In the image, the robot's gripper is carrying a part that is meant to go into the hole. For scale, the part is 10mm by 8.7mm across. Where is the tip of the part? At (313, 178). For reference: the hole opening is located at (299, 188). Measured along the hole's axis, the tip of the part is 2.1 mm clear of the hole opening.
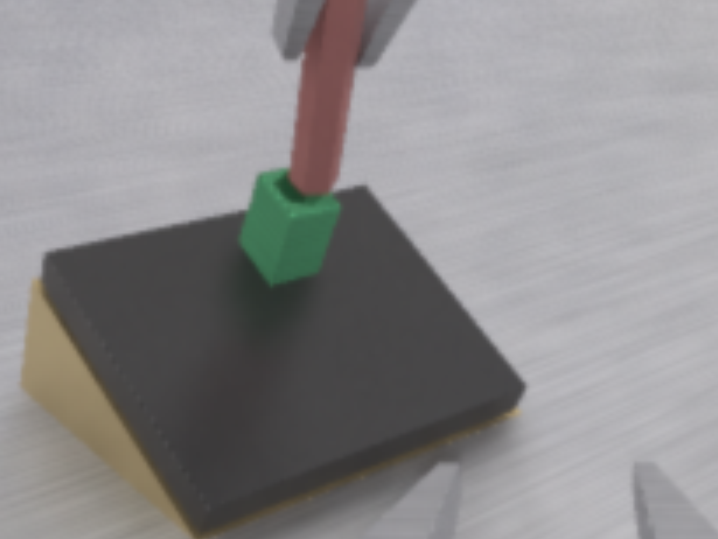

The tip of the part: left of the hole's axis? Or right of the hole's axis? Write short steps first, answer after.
Leading end at (313, 178), hole at (299, 188)
Gap along the axis ≈ 2.1 mm
Pushed straight in, it lands at (311, 186)
Its miss has a component of 10.3 px right
Scale that way ≈ 5.06 px/mm
Offset = 10.3 / 5.06 = 2.0 mm
Final answer: right
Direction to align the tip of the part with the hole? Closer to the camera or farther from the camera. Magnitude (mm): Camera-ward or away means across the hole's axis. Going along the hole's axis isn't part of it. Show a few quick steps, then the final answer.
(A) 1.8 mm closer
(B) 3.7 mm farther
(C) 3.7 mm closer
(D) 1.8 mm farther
Leading end at (313, 178), hole at (299, 188)
Gap along the axis ≈ 2.1 mm
Pushed straight in, it lands at (311, 186)
Its miss has a component of 5.6 px farther from the camera
Scale that way ≈ 3.15 px/mm
Offset = 5.6 / 3.15 = 1.8 mm
Final answer: A
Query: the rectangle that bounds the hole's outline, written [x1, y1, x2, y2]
[274, 171, 324, 205]
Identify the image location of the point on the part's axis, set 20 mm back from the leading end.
(323, 102)
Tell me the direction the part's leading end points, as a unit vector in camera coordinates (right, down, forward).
[-0.25, 0.61, 0.75]
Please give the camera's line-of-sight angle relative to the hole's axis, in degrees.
50
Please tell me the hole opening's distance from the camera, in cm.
25.4 cm
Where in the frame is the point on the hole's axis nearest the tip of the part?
(302, 180)
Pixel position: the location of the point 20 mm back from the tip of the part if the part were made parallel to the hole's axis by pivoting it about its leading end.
(337, 101)
